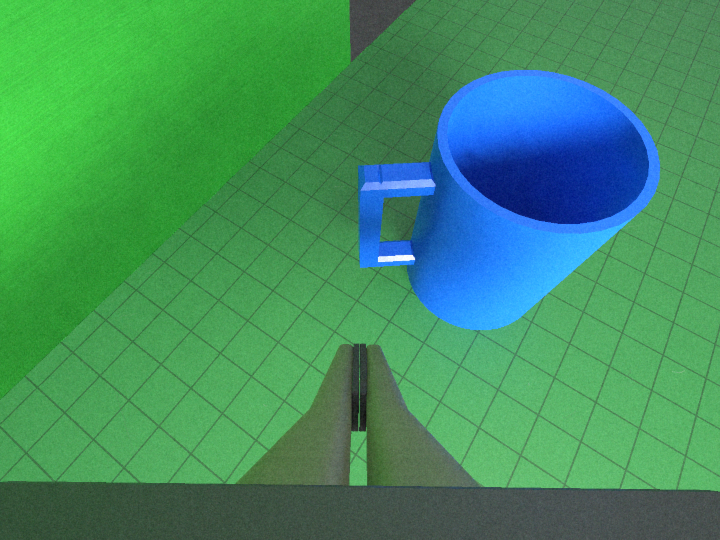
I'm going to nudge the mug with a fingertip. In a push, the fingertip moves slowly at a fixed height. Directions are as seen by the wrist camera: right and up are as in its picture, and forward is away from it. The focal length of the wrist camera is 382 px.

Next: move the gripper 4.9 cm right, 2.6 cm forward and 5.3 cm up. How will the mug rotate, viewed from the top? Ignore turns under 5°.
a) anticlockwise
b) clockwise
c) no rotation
c

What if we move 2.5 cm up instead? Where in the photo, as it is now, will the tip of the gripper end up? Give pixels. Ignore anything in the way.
[359, 285]

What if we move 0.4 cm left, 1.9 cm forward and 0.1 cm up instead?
[350, 347]

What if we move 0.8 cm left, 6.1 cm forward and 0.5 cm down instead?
[343, 340]

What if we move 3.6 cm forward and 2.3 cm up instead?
[359, 287]
